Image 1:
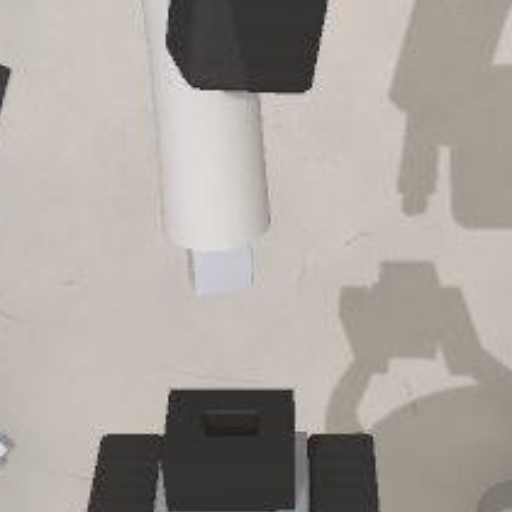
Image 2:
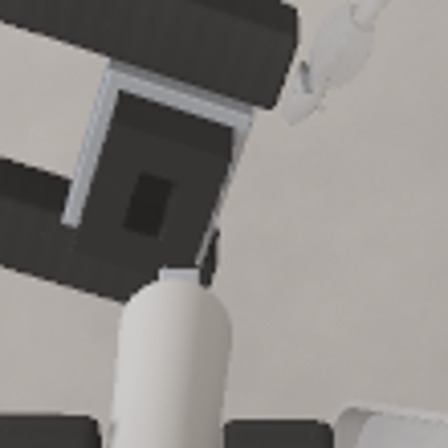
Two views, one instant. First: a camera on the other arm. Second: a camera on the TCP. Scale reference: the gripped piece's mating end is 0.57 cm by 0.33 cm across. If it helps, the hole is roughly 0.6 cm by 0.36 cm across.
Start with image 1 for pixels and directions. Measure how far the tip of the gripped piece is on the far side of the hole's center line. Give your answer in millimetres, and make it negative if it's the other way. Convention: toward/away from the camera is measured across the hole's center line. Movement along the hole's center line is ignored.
4
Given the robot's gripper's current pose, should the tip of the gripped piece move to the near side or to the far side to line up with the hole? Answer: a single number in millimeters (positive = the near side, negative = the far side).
4
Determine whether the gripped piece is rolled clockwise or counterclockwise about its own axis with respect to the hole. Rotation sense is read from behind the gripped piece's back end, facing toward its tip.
Counterclockwise
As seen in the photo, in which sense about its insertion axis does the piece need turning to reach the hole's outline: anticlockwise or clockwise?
clockwise
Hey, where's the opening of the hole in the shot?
[229, 423]
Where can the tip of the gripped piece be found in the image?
[221, 282]
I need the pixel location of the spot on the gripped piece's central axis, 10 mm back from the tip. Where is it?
[214, 190]
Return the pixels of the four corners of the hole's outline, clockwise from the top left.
[202, 412], [258, 412], [257, 435], [200, 435]
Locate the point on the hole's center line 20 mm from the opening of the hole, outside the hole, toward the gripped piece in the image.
[219, 266]
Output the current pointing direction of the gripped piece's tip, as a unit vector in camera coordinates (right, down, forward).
[0.01, 0.70, 0.71]
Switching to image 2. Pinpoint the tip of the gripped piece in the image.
[179, 296]
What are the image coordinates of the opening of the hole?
[150, 206]
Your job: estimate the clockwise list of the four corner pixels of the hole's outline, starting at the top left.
[141, 172], [178, 184], [159, 240], [122, 228]
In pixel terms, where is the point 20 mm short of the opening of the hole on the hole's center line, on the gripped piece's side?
[133, 310]
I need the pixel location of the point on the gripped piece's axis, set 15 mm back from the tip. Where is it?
[170, 386]
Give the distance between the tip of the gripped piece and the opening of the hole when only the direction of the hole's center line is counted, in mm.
16
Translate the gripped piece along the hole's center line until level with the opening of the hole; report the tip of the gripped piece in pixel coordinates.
[189, 217]
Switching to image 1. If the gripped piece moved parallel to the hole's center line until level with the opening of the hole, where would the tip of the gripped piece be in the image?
[229, 400]
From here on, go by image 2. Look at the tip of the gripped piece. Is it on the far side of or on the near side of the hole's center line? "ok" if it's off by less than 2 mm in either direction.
ok
